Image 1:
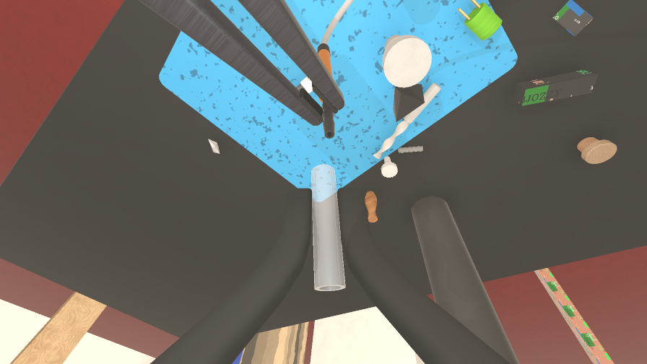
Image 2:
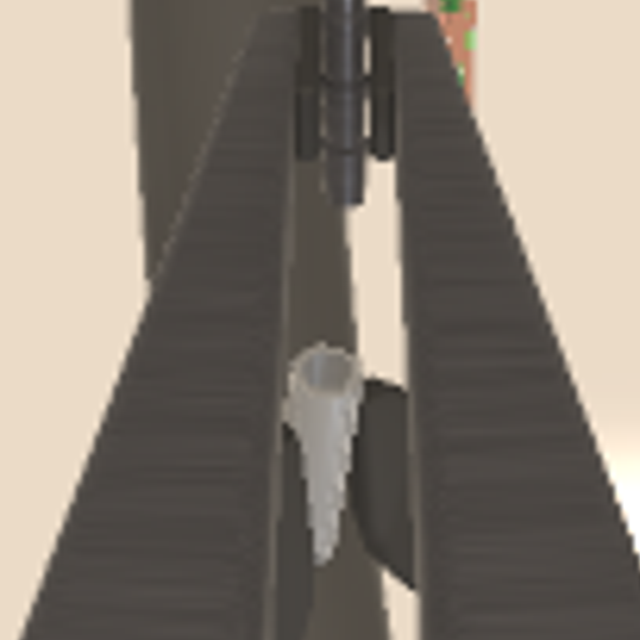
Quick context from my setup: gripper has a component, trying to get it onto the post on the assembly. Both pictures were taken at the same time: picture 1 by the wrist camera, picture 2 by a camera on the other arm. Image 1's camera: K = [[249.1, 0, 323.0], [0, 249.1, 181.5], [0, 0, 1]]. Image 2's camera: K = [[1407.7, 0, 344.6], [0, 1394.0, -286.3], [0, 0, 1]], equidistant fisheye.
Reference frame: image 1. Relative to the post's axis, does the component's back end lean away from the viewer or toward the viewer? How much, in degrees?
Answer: 10.5 degrees away

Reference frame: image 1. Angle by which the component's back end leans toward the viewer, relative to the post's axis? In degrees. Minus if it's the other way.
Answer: -10.5

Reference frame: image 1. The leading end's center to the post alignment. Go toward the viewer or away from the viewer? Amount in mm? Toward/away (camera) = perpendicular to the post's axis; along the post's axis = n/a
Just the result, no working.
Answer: 1 mm away

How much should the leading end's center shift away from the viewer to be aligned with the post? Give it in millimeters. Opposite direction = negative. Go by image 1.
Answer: 1

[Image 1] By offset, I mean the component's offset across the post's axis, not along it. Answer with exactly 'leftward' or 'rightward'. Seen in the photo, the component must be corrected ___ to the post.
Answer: rightward

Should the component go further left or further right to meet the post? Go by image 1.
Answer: right
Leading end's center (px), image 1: (322, 171)
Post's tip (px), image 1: (329, 134)
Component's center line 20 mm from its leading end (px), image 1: (326, 229)
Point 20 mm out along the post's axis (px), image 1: (332, 170)
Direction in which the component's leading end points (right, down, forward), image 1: [-0.05, -0.83, 0.55]
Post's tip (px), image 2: (345, 198)
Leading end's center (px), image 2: (327, 370)
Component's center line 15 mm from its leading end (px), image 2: (315, 451)
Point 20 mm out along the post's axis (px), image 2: (345, 348)
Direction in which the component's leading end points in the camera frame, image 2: [0.09, -0.91, -0.39]
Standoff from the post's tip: 21 mm
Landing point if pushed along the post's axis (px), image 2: (326, 213)
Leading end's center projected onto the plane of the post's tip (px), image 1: (321, 132)

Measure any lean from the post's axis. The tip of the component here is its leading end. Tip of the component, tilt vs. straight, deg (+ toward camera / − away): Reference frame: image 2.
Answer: 9.0°

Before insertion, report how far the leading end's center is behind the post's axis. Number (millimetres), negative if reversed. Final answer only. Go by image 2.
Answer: -3

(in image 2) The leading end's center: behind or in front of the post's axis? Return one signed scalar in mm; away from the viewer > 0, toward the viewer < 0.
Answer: -3
